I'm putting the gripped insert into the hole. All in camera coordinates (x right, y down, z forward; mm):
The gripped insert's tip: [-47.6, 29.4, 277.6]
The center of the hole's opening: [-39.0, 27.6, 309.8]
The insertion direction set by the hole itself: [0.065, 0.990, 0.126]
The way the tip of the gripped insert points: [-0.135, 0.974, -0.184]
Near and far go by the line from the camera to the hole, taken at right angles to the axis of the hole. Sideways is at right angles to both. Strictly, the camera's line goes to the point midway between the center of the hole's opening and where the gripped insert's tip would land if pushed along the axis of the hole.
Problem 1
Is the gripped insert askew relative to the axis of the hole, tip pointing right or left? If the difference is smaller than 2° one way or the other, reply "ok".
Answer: Left
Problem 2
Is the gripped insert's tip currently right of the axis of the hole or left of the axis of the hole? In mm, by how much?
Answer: Left, 13.6 mm
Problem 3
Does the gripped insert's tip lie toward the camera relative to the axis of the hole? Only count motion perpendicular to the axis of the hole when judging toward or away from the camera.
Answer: Yes
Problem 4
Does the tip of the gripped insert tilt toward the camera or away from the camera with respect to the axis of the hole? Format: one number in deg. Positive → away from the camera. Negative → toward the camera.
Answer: -16
